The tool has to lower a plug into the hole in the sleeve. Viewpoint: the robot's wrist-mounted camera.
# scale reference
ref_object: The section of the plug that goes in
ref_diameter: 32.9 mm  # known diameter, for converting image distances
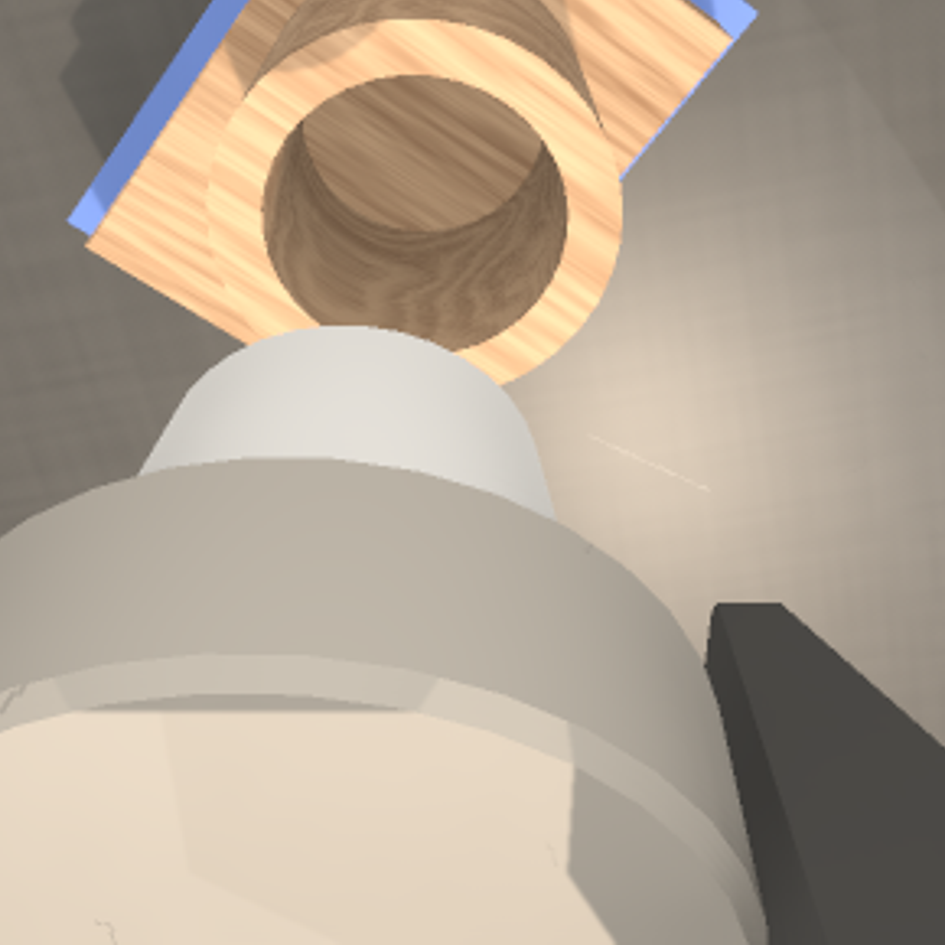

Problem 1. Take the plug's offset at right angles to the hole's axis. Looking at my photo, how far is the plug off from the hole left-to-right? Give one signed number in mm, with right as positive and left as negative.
-3 mm
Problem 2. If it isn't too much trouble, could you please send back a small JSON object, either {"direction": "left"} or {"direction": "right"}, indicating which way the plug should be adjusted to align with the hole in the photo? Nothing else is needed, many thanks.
{"direction": "right"}
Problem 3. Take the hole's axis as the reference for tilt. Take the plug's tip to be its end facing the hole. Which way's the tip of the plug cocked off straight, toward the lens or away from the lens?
Toward
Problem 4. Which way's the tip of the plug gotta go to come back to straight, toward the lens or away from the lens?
Away
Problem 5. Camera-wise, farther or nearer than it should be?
Farther
